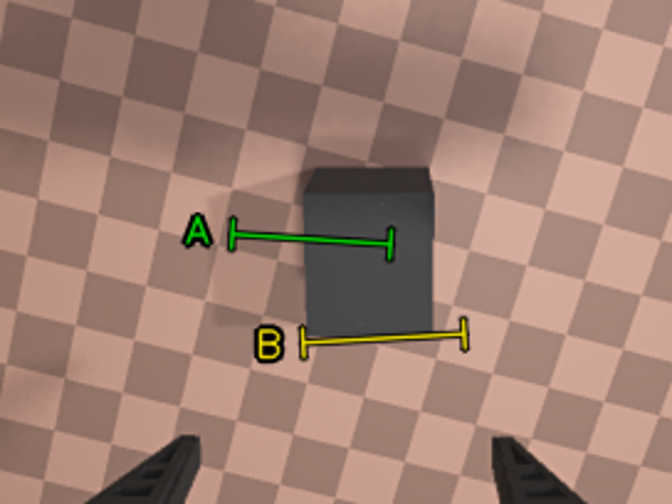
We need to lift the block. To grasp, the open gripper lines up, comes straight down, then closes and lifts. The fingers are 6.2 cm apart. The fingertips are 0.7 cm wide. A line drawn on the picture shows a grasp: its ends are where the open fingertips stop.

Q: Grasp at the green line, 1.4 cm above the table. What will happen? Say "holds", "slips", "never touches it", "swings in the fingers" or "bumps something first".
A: bumps something first
